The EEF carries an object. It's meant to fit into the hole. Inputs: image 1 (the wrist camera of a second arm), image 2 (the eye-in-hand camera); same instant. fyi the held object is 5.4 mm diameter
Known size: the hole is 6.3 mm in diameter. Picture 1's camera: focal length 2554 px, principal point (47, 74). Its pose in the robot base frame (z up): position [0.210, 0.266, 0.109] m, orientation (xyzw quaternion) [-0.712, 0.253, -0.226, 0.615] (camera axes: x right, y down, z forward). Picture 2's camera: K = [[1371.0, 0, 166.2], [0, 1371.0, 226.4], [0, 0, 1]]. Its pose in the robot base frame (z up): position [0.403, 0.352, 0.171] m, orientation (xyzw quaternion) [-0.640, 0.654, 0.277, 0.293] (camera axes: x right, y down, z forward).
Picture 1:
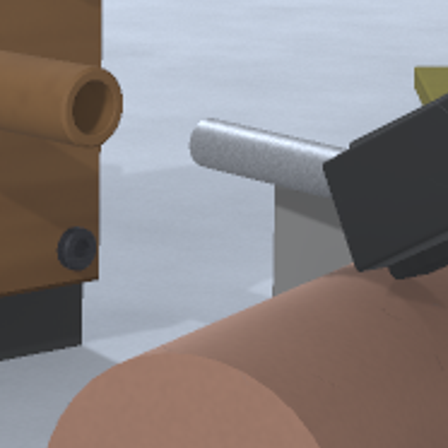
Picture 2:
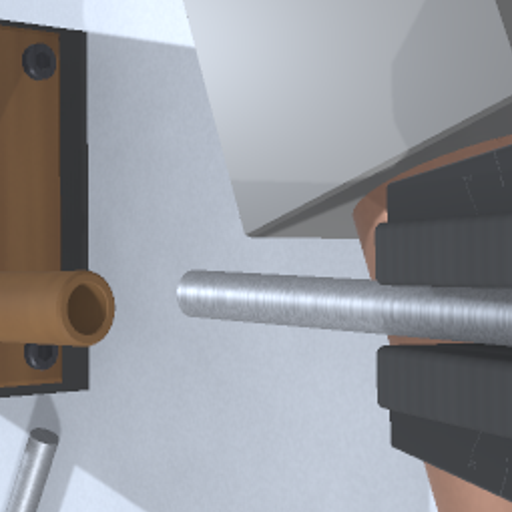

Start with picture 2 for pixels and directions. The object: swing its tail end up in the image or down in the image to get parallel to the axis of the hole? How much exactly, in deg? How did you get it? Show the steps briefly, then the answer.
Tip at (193, 293)
30 mm back along its center line: (406, 309)
If it were straight, that would be at (403, 295)
The difference has a component of 13.3 px down in the image
At about 10.14 px/mm, that's 13.3 / 10.14 = 1.3 mm
Its tail end leans asin(1.3 / 30) = 2° that way, so its tip points up in the image
So: Up, 2°
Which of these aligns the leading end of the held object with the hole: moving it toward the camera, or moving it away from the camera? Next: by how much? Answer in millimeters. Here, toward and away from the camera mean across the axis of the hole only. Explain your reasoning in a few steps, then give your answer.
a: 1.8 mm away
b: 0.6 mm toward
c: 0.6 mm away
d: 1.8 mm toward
Picture 2: tip at (193, 293), hole at (88, 308)
Picture 1: tip at (208, 142), hole at (94, 108)
Let g be the gap along the axis, d the offset away from picture 2's camera, and s the offset downward in picture 2
s ≈ -2.0 mm
In picture 2 it looks 12.0 mm out along the axis: 0.63 g + 0.78 d + 0.01 s = 12.0
In picture 1 it looks 1.4 mm across the axis (down is positive): 0.98 d + 0.2 s = 1.4
Solving: g = 16.8 mm, d = 1.8 mm
So: d
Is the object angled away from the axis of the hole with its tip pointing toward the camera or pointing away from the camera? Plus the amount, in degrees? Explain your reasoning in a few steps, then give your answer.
If it were straight, the object would be seen about 44° from end-on
It's seen about 45° from end-on
Its tail end leans 45 - 44 = 1° away from the camera, so its tip points toward the camera
So: Toward, 1°
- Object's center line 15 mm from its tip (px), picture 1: (301, 164)
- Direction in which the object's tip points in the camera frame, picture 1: [-0.60, -0.14, 0.79]
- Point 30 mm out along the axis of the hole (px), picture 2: (265, 312)
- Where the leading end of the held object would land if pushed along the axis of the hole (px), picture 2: (99, 292)
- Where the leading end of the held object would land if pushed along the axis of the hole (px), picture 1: (107, 122)
